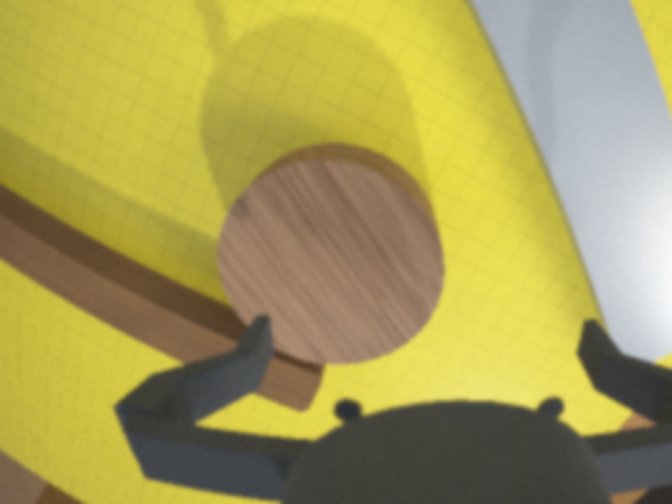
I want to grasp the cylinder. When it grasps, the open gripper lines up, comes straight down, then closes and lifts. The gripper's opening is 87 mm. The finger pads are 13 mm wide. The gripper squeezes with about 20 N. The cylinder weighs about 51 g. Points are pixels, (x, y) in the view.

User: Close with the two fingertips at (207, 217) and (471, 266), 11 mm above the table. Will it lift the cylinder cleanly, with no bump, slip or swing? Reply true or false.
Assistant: true
